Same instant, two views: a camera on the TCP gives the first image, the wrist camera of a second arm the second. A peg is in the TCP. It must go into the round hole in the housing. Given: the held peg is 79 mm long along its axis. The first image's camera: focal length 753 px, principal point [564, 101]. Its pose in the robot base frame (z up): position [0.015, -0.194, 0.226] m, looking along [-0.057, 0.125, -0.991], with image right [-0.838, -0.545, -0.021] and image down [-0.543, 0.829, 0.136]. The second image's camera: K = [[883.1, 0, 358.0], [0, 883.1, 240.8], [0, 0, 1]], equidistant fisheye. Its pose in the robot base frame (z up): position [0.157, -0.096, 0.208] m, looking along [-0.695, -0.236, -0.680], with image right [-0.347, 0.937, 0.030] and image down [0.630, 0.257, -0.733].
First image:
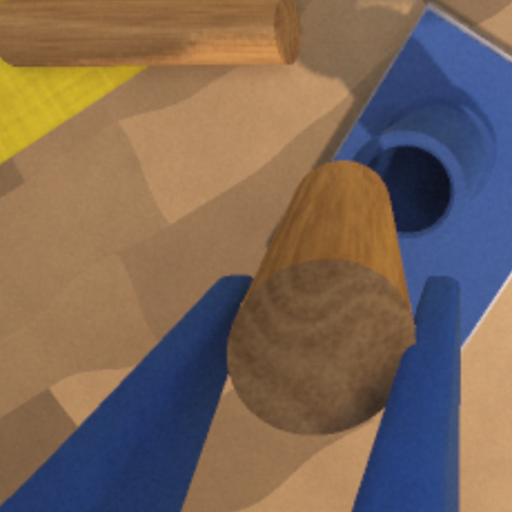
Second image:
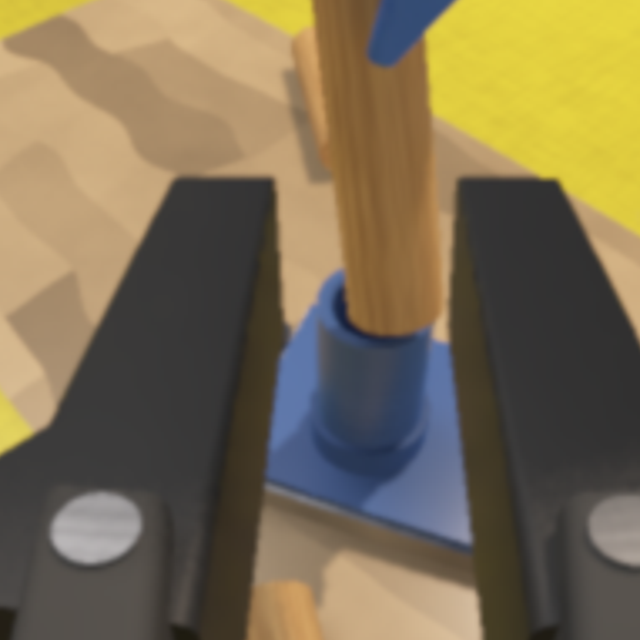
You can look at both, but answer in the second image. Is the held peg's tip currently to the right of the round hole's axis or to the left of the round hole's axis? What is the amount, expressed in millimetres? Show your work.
Tip at [396, 308], round hole at [376, 303]
Gap along the axis ≈ 10.0 mm
Pushed straight in, it lands at [393, 339]
Its miss has a component of 20.0 px to the right
Scale that way ≈ 4.47 px/mm
Offset = 20.0 / 4.47 = 4.5 mm
Final answer: right, 4.5 mm

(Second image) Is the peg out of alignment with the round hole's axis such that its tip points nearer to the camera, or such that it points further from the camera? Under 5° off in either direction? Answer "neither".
nearer

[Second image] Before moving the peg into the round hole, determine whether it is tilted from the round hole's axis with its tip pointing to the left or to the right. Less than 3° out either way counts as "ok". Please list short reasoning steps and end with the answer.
Tip at [396, 308]
50 mm back along its center line: [375, 81]
If it were straight, that would be at [413, 111]
The difference has a component of 40.9 px to the left
At about 5.55 px/mm, that's 40.9 / 5.55 = 7.4 mm
Its rear end leans asin(7.4 / 50) = 9° that way, so its tip points to the right
Final answer: right

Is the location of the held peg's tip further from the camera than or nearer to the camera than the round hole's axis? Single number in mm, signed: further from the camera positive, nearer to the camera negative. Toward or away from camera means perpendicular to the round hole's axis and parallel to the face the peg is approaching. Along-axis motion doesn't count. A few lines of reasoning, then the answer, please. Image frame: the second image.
The second image: tip at [396, 308], round hole at [376, 303]
The first image: tip at [341, 207], round hole at [405, 190]
Let g be the gap along the axis, d the offset away from the second image's camera, and s the offset to the right in the second image
s ≈ 4.5 mm
In the second image it looks -0.8 mm out along the axis: 0.69 g + 0.73 d - 0.01 s = -0.8
In the first image it looks -7.5 mm across the axis (right is positive): 0.9 d + 0.43 s = -7.5
Solving: g = 10.0 mm, d = -10.5 mm
Final answer: -10.5
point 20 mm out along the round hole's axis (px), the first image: [382, 215]
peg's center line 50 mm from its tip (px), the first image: [333, 273]
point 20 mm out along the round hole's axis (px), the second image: [380, 238]
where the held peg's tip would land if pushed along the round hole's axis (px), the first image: [355, 195]
